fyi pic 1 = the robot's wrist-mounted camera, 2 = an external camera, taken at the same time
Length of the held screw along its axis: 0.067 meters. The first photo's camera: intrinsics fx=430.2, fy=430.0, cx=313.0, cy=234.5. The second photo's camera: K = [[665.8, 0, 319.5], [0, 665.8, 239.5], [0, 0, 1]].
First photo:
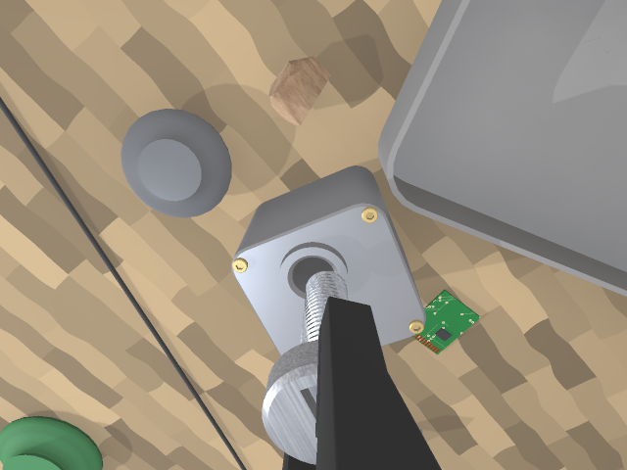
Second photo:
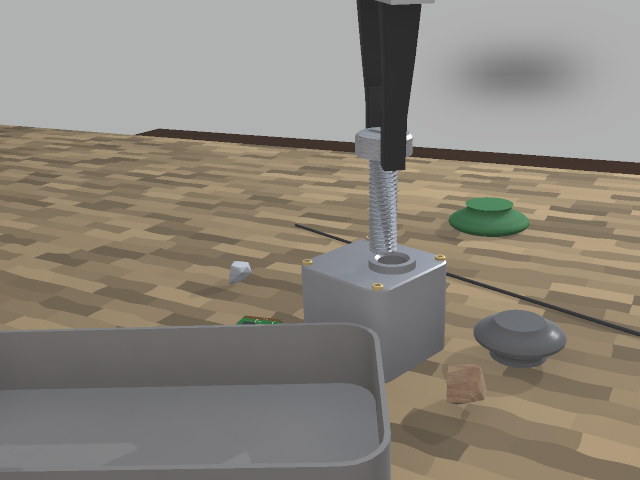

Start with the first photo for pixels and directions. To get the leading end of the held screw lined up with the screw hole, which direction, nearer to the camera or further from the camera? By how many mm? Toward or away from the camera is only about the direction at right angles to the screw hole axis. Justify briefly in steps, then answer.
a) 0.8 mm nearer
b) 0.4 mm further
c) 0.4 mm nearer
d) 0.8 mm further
The first photo: tip at (326,288), screw hole at (313,278)
The second photo: tip at (382,249), screw hole at (392,258)
Let g be the gap along the axis, d the offset away from the first photo's camera, and s the offset to the right in the first photo
s ≈ 5.3 mm
In the first photo it looks 3.4 mm out along the axis: 0.49 g + 0.87 d - 0.03 s = 3.4
In the second photo it looks 4.9 mm out along the axis: 0.93 g + 0.33 d - 0.14 s = 4.9
Solving: g = 5.8 mm, d = 0.8 mm
So: a
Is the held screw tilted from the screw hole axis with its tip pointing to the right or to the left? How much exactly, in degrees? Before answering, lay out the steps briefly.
Tip at (326,288)
10 mm back along its center line: (326,301)
If it were straight, that would be at (326,303)
The difference has a component of 0.3 px to the right
At about 2.81 px/mm, that's 0.3 / 2.81 = 0.1 mm
Its rear end leans asin(0.1 / 10) = 1° that way, so its tip points to the left
So: Left, 1°
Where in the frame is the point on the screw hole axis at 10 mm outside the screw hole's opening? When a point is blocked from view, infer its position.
(312,291)
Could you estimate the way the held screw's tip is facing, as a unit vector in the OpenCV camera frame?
[0.03, -0.35, 0.94]
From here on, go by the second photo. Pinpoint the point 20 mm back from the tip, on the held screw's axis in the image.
(383,216)
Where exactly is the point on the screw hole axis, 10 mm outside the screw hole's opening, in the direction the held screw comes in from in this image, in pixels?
(392,241)
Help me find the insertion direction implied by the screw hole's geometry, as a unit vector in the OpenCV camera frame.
[0.04, 0.94, 0.33]
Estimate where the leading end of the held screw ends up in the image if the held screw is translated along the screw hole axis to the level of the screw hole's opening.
(382,259)
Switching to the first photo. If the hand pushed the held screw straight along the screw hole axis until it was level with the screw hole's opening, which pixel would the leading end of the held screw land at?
(326,280)
